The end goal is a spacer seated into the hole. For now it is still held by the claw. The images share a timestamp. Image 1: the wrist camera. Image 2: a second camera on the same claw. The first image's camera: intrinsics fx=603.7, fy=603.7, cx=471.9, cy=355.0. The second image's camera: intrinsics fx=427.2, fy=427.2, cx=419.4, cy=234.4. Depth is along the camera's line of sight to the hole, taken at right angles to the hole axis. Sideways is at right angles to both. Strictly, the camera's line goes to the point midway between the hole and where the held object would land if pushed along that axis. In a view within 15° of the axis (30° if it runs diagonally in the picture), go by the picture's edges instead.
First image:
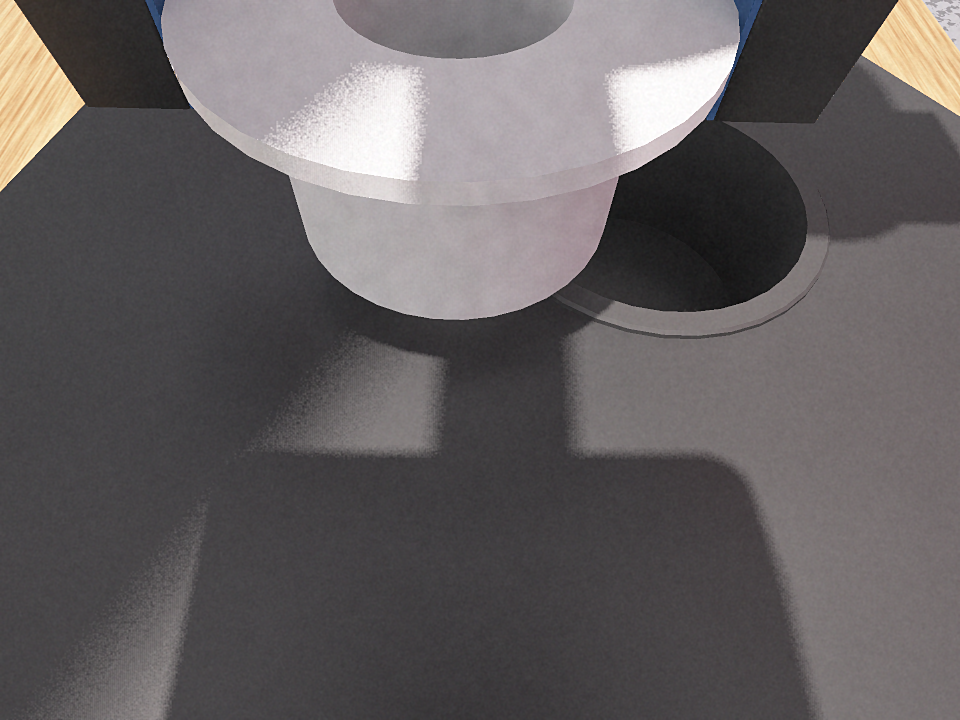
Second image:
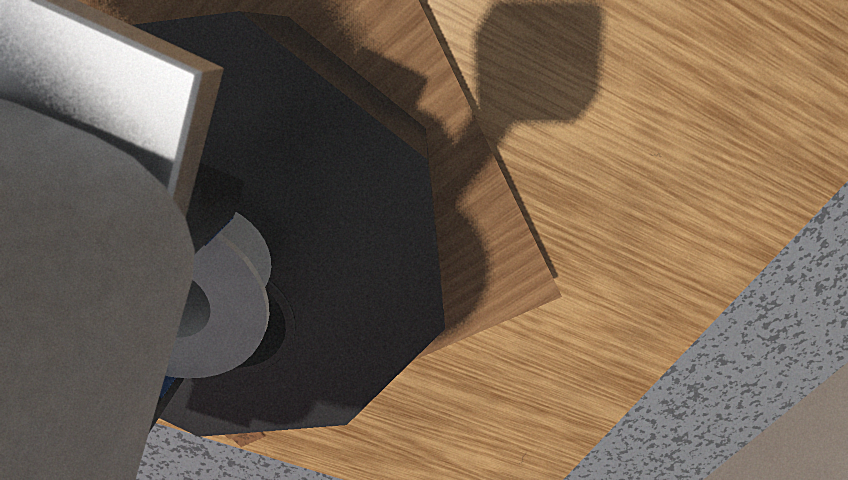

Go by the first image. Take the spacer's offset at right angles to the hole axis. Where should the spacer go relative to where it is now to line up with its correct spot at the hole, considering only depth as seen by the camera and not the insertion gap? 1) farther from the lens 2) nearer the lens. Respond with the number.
1
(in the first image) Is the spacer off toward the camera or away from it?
toward
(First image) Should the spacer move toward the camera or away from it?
away
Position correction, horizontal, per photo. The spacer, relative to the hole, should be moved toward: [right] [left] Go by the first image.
Right
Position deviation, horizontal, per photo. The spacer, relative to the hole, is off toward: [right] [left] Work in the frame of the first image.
Left
